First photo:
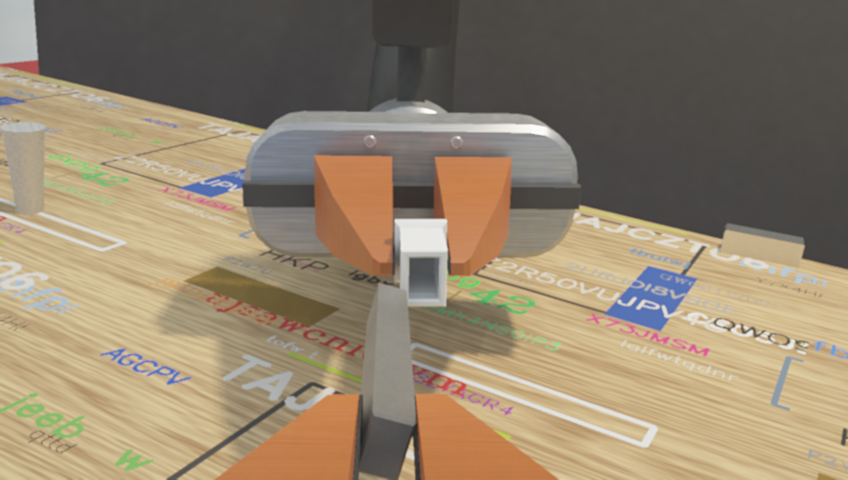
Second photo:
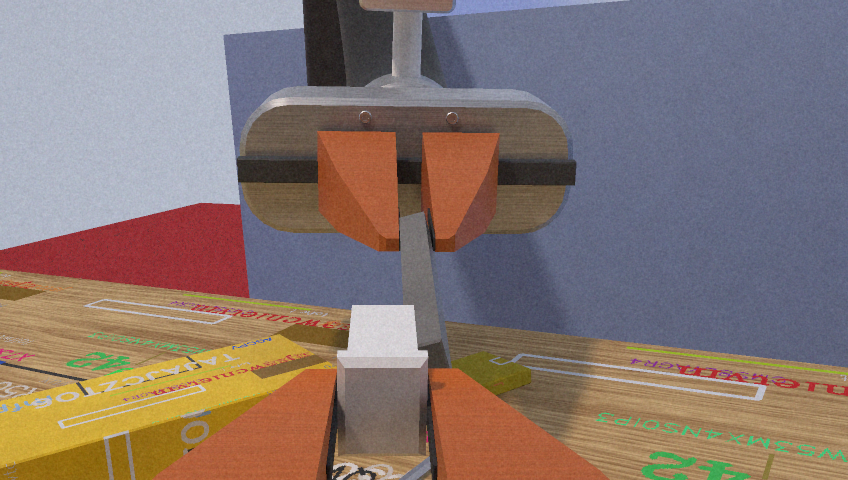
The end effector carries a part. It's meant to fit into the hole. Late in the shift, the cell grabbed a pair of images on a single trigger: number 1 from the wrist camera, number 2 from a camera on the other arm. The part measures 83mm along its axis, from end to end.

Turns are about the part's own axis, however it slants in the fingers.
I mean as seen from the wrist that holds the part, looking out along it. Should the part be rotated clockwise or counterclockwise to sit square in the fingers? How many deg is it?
Counterclockwise, 16°
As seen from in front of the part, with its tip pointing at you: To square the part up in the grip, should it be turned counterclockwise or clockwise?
Clockwise
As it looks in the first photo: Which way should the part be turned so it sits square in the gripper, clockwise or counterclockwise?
Counterclockwise
